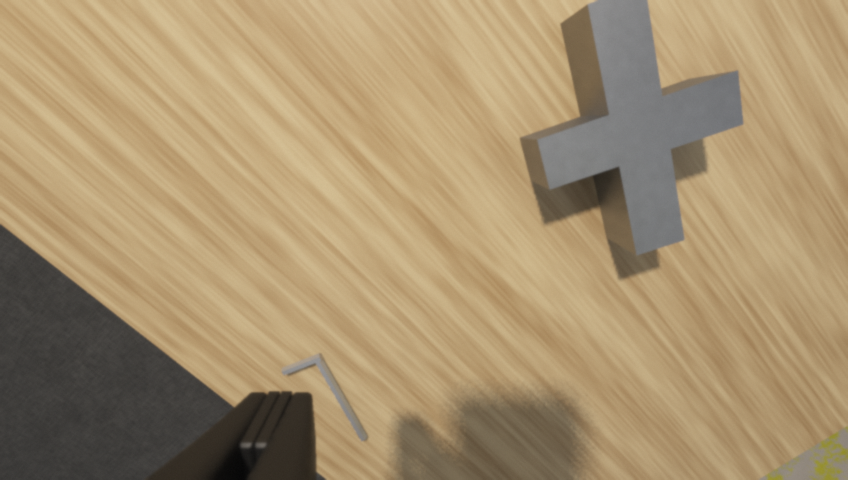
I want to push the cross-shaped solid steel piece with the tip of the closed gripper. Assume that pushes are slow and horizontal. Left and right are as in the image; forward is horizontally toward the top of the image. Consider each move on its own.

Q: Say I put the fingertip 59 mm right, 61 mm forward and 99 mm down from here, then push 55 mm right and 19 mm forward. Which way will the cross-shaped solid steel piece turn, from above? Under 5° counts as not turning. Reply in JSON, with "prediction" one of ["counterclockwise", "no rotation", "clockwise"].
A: {"prediction": "clockwise"}

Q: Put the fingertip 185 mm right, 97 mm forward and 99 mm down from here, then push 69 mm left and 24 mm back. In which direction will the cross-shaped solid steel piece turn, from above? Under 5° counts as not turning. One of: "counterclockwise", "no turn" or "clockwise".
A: counterclockwise

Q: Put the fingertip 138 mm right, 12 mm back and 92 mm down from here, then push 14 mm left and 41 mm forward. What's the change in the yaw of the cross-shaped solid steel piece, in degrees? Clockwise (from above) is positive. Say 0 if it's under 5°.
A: 0

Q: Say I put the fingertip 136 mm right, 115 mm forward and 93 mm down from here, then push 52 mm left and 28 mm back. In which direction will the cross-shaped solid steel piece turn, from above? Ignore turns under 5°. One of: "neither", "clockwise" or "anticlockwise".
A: anticlockwise

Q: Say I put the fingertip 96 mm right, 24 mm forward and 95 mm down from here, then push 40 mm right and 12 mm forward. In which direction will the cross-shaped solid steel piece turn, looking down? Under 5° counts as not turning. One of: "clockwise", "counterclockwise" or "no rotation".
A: counterclockwise

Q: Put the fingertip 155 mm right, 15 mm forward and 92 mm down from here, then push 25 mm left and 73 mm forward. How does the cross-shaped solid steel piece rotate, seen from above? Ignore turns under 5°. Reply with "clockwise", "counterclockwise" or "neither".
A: counterclockwise
